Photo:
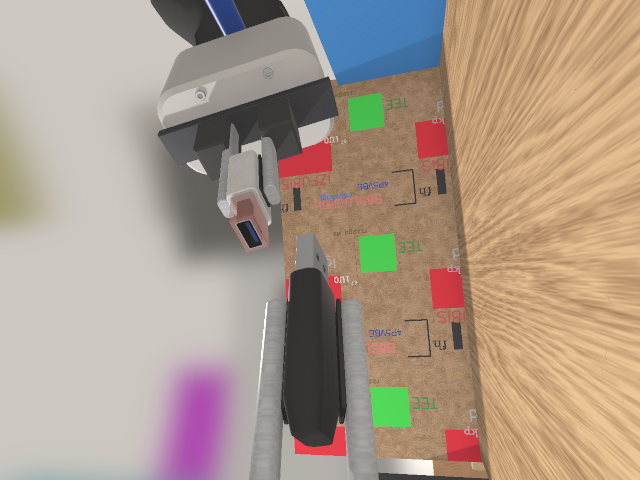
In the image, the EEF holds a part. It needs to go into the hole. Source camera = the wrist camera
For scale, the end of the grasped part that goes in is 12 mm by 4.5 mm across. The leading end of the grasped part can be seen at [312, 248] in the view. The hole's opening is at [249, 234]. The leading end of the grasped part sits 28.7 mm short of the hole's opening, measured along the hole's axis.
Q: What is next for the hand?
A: Tilt the part's rear end 7° to the right and 4° toward the viewer, pivoting on its tip. Roll it 4° clockwise, as seen from its rear end. Shift the part 18 mm to the left and 20 mm away from the viewer. Then guide it straight in.

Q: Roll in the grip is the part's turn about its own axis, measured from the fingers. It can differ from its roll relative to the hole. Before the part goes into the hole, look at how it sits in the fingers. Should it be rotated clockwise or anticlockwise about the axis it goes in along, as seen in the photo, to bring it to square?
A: It should be rotated clockwise.

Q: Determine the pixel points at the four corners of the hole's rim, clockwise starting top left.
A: [235, 223], [249, 219], [262, 244], [249, 248]

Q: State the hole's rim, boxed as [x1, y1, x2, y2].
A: [235, 219, 262, 248]

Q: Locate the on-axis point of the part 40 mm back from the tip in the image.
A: [312, 405]

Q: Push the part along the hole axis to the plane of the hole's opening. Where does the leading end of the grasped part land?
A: [301, 184]
